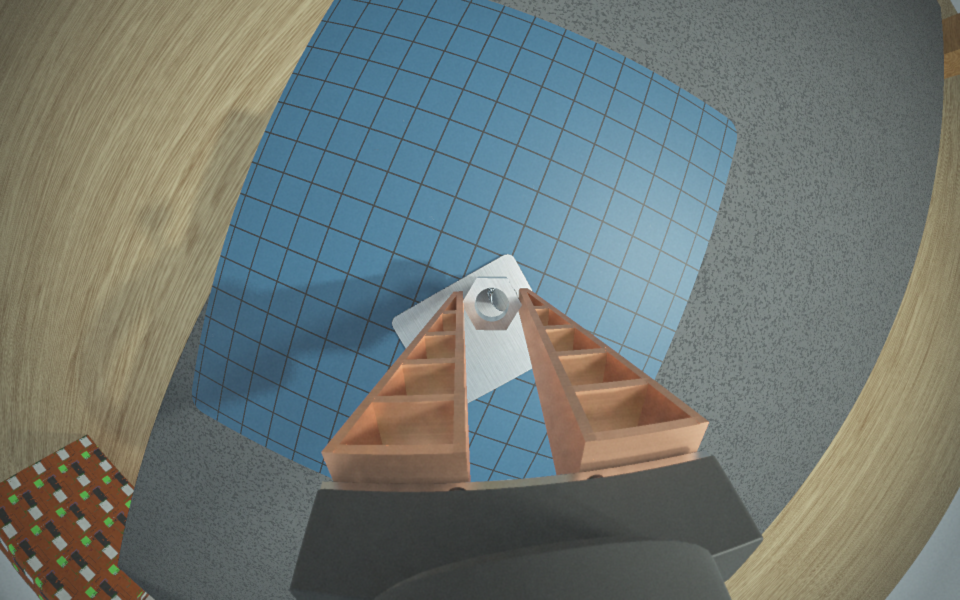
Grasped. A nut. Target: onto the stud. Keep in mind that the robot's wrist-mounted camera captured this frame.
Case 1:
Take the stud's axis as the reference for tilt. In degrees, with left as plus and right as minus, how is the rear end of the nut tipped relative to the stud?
+4°

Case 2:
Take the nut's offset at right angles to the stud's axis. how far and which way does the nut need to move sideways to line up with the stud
8.4 mm right

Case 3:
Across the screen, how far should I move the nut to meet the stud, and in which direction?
8.4 mm to the right

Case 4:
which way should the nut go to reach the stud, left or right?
right
